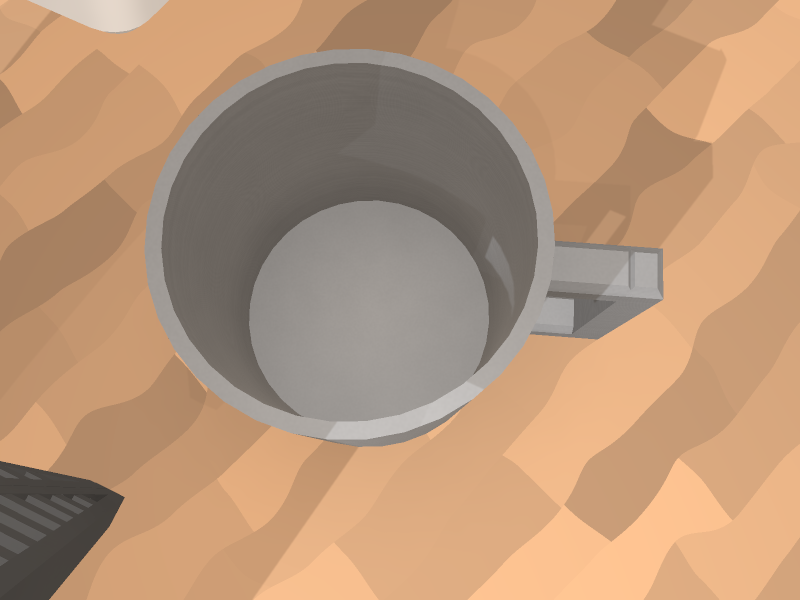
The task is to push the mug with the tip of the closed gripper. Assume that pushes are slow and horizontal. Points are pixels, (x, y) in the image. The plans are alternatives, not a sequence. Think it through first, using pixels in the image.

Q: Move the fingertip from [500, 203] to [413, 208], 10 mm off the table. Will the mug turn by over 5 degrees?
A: Center of mass: [384, 291]
Looking along the push, its line passes 34 mm right of the center of mass.
Pushing on the right turns it counterclockwise.
Answer: Yes

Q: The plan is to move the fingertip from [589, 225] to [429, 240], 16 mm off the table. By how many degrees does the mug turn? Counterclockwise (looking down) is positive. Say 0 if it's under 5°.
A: Center of mass: [384, 291]
Looking along the push, its line passes 20 mm right of the center of mass.
Pushing on the right turns it counterclockwise.
Answer: 24

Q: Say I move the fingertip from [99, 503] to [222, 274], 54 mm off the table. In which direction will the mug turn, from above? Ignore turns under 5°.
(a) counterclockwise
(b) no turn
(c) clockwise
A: Center of mass: [384, 291]
Looking along the push, its line passes 37 mm left of the center of mass.
Pushing on the left turns it clockwise.
Answer: c

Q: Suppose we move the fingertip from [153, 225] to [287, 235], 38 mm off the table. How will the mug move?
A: Center of mass: [384, 291]
Looking along the push, its line passes 14 mm left of the center of mass.
Pushing on the left turns it clockwise.
Answer: It slides, and turns clockwise by about 10° (seen from above).

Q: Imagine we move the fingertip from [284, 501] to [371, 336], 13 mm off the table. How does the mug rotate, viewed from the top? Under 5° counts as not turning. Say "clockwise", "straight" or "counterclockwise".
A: Center of mass: [384, 291]
The line of the push goes through the center of mass.
That leaves almost no lever to turn it.
Answer: straight
